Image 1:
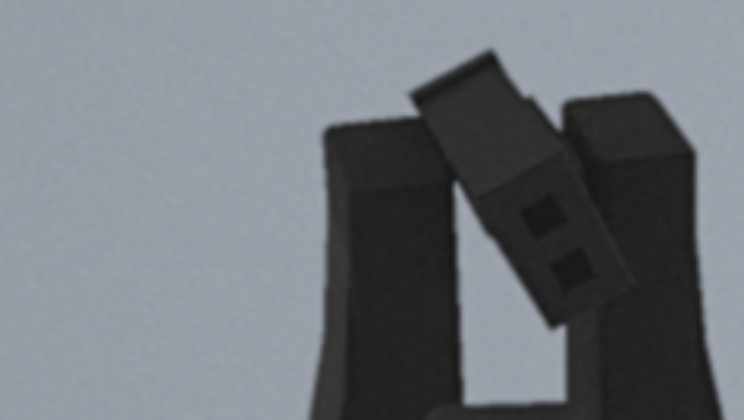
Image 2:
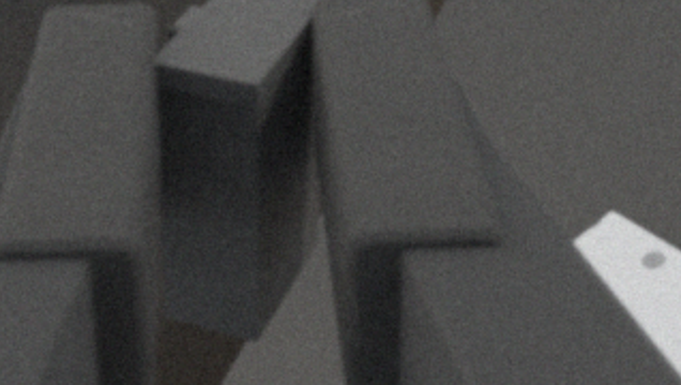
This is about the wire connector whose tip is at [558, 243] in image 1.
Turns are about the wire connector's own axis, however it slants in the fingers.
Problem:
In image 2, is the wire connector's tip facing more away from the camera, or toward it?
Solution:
away
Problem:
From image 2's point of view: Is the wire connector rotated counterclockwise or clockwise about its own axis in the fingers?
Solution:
clockwise
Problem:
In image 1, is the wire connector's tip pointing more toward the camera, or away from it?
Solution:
toward
